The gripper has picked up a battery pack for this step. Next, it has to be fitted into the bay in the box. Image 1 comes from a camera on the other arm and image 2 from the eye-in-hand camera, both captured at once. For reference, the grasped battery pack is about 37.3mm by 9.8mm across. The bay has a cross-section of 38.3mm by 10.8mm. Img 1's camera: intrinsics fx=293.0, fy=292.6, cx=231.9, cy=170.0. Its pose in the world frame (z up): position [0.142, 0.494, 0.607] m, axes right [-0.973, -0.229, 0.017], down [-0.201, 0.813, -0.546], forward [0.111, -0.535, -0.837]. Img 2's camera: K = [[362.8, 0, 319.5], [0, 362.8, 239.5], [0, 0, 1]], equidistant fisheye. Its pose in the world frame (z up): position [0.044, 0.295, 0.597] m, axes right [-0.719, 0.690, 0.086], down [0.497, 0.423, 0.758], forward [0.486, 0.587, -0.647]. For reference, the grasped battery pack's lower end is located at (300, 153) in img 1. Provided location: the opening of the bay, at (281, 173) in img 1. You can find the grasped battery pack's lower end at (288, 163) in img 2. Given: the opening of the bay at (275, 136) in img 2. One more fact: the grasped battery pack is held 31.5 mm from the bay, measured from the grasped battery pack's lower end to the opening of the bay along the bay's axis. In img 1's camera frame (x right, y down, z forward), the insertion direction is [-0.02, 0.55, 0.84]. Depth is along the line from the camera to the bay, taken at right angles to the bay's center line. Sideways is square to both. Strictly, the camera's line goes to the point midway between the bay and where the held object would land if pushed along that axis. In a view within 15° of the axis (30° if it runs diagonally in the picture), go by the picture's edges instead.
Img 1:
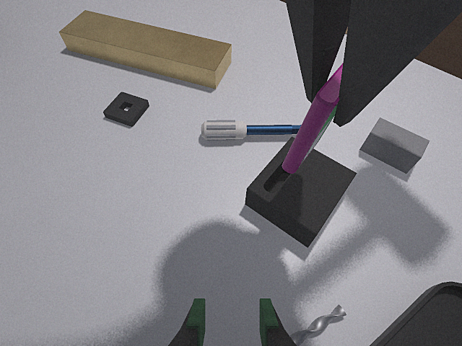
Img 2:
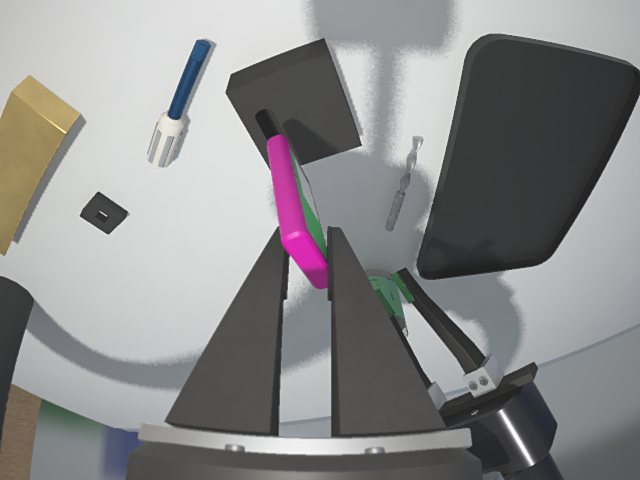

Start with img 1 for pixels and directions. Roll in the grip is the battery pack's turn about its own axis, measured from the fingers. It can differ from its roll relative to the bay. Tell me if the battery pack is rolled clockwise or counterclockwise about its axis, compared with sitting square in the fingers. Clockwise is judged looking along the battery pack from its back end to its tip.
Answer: counterclockwise

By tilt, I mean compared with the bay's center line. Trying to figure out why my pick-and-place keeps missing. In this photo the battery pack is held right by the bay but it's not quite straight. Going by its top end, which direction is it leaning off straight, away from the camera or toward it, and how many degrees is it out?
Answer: Toward the camera, 2.4°

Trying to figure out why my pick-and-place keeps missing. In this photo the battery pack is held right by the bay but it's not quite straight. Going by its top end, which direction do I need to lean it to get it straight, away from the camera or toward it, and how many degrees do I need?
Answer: Away from the camera, 2.4°

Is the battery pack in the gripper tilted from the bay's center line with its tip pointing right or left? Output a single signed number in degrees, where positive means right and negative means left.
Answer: -5.7

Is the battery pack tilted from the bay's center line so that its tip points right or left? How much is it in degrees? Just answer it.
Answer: left, 5.7°

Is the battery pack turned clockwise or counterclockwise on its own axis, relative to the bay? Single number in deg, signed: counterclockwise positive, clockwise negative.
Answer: 0.9

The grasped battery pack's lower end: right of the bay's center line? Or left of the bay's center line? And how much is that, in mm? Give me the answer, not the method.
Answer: right, 8.1 mm

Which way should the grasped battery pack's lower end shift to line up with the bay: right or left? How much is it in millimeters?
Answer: left, 8.1 mm
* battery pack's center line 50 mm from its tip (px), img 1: (329, 100)
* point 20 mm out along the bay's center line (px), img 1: (286, 158)
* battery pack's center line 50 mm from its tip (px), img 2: (305, 236)
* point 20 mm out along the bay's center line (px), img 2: (275, 157)
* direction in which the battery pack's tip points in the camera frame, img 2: [-0.19, -0.73, 0.66]
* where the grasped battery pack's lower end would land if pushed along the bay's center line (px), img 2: (287, 130)
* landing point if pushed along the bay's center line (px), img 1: (291, 178)
